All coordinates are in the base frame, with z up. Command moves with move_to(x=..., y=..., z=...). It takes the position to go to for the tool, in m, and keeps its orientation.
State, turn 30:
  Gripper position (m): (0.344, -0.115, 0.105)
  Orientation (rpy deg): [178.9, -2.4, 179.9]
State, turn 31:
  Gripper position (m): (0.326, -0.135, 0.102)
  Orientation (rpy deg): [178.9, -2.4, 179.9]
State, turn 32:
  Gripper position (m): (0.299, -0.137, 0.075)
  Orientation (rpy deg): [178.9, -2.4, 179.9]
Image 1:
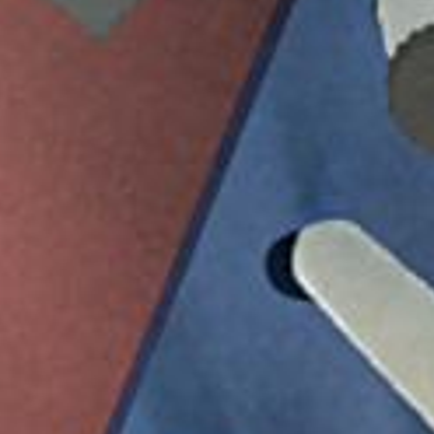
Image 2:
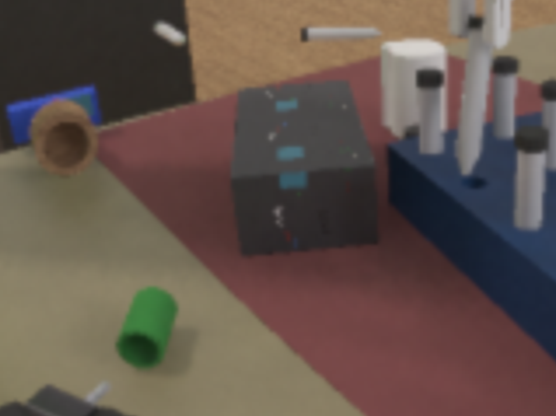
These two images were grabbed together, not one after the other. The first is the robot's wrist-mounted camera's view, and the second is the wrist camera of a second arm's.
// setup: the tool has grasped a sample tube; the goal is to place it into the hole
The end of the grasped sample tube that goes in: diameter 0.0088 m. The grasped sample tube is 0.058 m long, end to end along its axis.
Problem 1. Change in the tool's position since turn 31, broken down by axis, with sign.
(-0.027, -0.002, -0.027)
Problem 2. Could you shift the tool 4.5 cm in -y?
move_to(x=0.299, y=-0.182, z=0.075)
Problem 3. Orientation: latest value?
[178.9, -2.4, 179.9]
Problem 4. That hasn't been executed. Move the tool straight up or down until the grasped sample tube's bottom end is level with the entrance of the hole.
move_to(x=0.299, y=-0.137, z=0.073)
